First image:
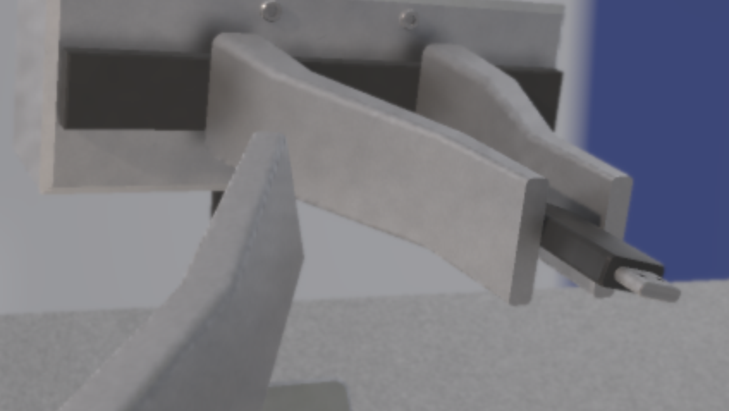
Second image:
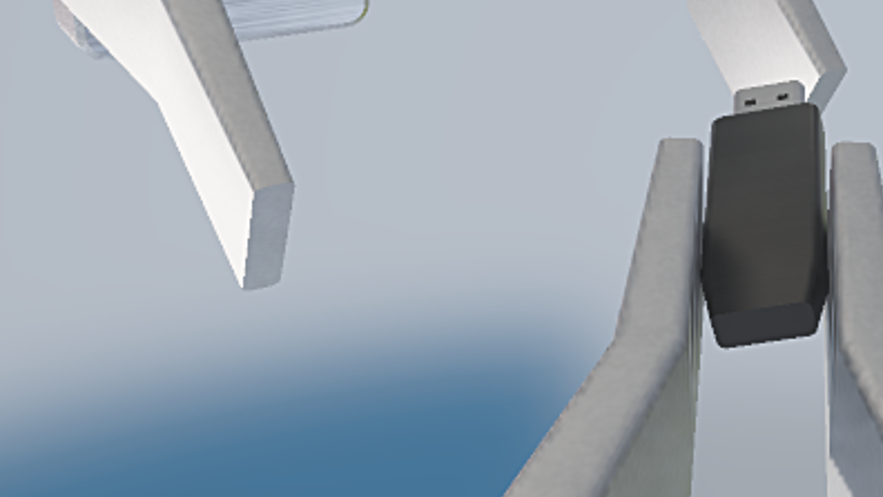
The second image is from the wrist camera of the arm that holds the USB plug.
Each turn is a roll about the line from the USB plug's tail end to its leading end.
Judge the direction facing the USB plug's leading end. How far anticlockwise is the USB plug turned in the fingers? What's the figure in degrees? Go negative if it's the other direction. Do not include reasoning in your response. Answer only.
-13
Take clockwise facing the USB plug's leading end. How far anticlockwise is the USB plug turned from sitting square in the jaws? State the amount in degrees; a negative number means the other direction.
-13
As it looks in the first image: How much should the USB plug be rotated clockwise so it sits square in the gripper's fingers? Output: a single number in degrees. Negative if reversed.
-13
